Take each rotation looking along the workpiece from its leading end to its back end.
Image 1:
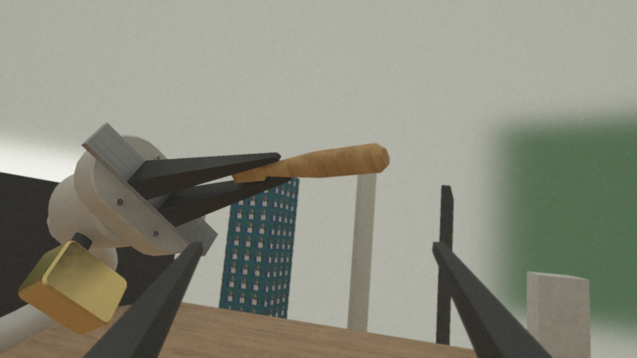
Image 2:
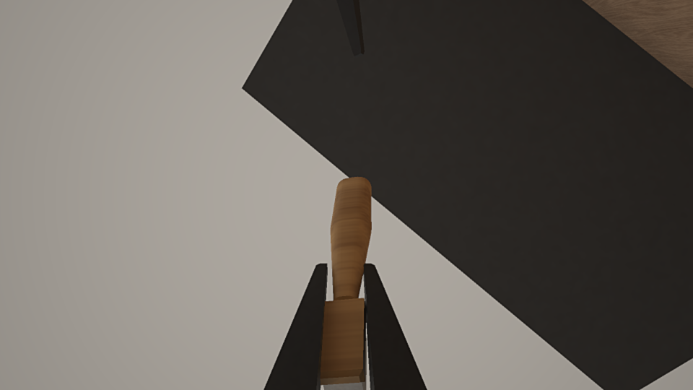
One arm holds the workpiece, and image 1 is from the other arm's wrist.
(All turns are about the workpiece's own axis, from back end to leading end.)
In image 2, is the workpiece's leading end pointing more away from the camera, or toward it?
away
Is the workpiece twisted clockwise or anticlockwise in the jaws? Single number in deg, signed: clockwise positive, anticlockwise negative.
+9
